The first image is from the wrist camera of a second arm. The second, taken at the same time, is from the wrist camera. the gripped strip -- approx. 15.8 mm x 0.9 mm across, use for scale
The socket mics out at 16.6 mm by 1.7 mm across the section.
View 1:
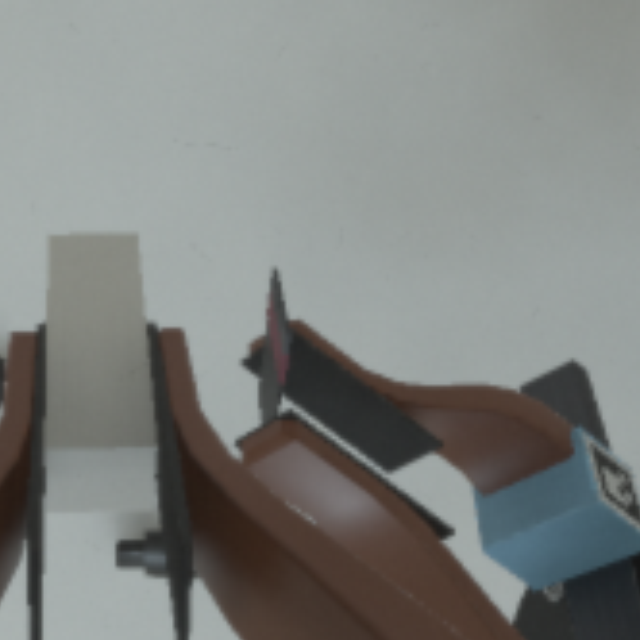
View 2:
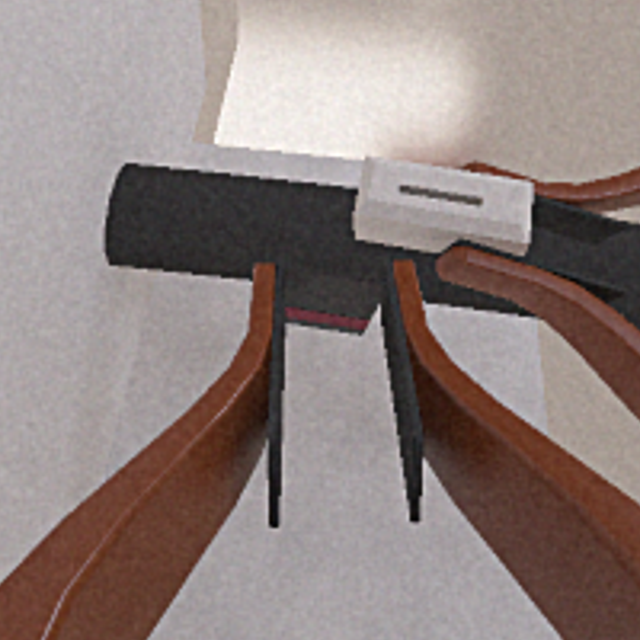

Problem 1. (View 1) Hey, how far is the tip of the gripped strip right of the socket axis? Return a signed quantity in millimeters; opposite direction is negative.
+25.3
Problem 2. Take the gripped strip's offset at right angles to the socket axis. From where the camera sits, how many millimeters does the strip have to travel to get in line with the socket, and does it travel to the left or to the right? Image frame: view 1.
25.3 mm, to the left
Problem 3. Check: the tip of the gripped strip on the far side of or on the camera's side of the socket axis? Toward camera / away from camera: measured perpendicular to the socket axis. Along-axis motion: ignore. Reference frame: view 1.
Far side
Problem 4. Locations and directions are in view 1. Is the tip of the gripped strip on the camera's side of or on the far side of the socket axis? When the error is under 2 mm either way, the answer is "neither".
Far side
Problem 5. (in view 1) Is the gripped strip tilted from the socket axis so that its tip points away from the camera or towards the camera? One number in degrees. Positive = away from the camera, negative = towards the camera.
+8.4
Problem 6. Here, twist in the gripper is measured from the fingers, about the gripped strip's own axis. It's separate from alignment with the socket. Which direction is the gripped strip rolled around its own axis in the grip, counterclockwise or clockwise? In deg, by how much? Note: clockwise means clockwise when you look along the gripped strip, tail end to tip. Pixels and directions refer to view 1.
Clockwise, 8.9°
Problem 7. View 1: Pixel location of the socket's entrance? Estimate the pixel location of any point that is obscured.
(99, 396)
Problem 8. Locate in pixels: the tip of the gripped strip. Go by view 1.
(281, 299)
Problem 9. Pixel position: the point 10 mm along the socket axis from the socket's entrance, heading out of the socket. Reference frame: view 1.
(98, 438)
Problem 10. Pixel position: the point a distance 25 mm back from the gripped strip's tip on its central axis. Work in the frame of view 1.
(266, 413)
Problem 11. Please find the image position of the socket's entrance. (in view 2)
(439, 194)
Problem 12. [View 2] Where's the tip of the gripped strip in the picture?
(319, 326)
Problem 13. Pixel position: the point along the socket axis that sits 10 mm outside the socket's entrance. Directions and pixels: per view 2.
(443, 172)
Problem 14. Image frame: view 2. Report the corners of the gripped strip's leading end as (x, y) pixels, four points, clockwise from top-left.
(276, 316), (362, 330), (362, 335), (275, 321)
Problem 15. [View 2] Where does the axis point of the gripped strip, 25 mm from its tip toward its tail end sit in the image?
(335, 284)
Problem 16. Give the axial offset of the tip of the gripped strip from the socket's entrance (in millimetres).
1.3 mm
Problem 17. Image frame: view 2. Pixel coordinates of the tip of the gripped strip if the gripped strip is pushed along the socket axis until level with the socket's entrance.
(319, 328)
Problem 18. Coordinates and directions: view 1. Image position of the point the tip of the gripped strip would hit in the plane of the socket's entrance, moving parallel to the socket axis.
(282, 293)
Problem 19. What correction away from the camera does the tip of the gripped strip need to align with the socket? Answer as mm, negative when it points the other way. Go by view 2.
+27.7
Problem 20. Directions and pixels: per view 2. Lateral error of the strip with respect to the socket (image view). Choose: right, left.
Left
